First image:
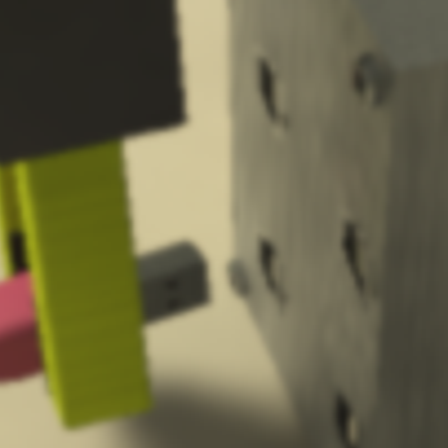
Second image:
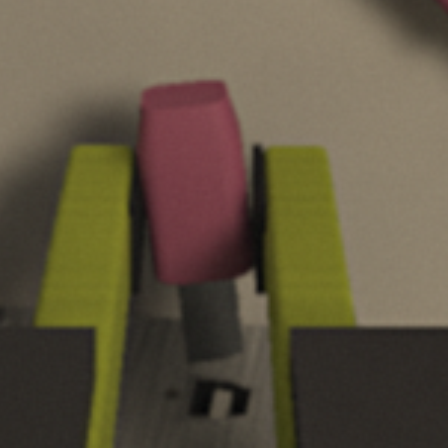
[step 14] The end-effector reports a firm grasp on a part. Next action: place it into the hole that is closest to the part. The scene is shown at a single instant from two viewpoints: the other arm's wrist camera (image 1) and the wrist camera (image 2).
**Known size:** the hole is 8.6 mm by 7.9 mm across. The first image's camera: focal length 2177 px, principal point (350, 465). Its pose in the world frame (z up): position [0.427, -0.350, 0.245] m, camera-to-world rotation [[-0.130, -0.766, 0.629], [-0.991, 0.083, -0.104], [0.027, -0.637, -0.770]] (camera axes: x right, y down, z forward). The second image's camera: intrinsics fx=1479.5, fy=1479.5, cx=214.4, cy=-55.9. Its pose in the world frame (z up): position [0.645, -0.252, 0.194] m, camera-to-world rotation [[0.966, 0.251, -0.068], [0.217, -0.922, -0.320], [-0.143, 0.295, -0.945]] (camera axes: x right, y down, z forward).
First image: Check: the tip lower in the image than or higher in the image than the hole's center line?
higher
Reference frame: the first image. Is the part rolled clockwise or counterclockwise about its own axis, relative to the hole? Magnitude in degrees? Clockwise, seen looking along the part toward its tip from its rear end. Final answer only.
8.2° counterclockwise
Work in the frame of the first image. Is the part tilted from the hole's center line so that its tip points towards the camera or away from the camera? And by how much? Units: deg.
4.2° away
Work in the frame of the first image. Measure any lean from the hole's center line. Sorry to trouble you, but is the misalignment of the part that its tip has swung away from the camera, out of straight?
Yes
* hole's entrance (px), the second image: (220, 399)
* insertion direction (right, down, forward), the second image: [0.00, 0.95, 0.30]
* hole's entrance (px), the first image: (269, 266)
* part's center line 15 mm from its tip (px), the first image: (101, 300)
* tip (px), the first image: (199, 267)
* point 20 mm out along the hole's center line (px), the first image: (135, 297)
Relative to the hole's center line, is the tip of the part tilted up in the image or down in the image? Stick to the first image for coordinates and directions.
up
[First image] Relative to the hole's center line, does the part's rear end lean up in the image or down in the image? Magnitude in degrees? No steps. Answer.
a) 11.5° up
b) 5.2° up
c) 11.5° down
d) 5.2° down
d
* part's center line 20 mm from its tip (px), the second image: (198, 208)
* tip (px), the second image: (215, 345)
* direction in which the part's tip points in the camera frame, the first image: [0.89, -0.34, 0.30]
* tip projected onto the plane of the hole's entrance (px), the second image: (215, 413)
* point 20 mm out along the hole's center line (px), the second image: (220, 269)
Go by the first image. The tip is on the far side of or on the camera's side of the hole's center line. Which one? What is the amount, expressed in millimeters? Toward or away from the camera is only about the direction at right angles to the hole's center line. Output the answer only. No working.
2.5 mm to the camera's side
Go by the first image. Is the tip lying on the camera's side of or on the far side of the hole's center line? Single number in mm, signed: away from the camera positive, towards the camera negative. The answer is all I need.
-2.5
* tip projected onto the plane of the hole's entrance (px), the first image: (269, 251)
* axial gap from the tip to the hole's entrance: 10.4 mm
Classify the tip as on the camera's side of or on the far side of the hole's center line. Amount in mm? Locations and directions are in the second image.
3.2 mm to the camera's side
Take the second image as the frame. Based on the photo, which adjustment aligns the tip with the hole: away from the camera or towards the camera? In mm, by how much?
3.2 mm away
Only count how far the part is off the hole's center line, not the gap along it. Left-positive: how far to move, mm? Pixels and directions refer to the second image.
-0.7 mm
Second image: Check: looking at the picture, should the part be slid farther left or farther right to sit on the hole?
Farther right
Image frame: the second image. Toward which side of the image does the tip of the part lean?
Right
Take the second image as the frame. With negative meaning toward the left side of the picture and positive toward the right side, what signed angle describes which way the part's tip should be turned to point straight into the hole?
-6.5°
